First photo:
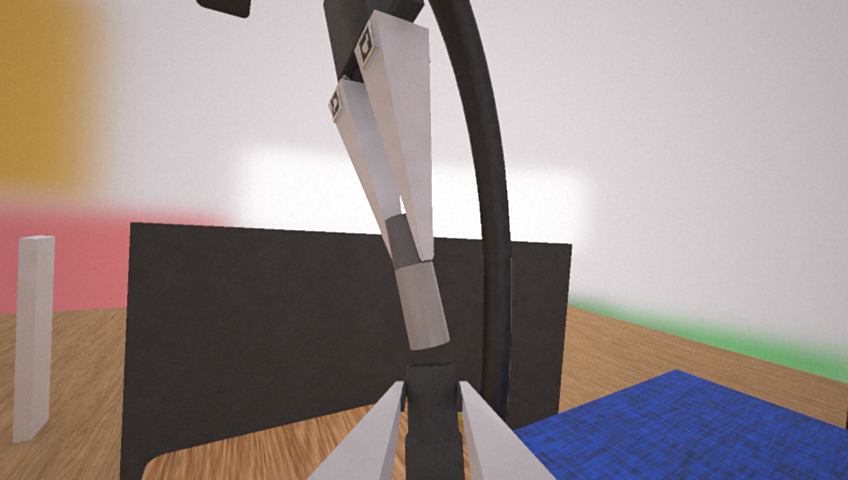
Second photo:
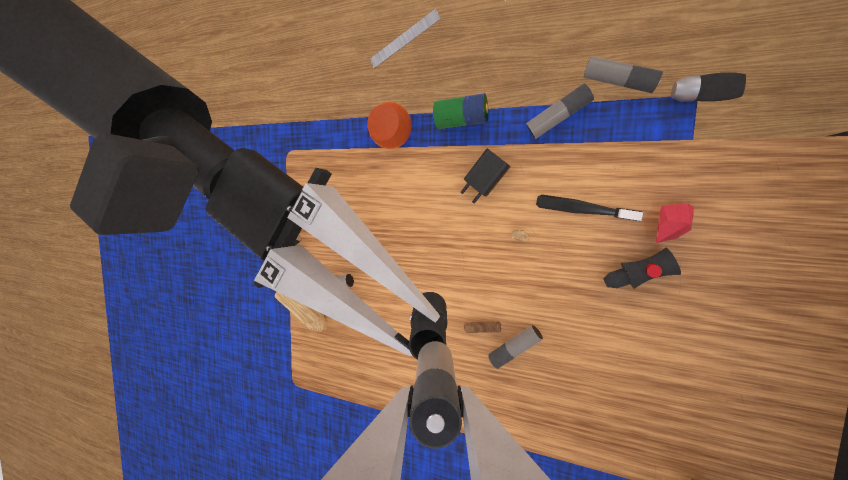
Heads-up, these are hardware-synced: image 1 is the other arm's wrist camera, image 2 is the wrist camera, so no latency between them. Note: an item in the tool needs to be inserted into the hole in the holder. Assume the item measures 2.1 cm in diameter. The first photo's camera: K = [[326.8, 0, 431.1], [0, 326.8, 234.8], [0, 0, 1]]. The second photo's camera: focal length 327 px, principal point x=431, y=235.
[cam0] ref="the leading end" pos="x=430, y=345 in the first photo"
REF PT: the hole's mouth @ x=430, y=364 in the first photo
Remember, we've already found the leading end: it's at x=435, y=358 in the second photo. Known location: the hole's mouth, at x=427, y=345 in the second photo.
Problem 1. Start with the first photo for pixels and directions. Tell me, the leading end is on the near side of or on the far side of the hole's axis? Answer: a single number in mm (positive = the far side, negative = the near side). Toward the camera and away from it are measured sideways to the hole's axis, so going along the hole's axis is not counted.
6.2
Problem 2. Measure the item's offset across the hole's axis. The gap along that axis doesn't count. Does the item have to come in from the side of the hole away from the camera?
Yes
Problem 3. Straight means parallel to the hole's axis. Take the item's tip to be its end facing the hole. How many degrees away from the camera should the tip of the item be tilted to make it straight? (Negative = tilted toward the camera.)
-6°
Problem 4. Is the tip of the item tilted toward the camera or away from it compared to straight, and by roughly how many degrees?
Away from the camera, 6°
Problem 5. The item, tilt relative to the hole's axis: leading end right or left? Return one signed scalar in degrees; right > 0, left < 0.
10
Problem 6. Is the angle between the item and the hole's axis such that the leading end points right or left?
right
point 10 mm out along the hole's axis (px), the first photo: x=429, y=343
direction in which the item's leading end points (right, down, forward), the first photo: [0.22, 0.96, -0.18]
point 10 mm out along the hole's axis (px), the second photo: x=426, y=354
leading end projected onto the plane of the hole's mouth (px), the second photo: x=435, y=350
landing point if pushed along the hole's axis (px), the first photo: x=431, y=363
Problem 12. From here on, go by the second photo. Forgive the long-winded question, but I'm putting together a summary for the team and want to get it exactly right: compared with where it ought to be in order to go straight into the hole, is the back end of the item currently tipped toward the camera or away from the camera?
Toward
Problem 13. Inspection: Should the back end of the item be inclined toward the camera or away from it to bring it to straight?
The back end should be inclined 12° away from the camera.
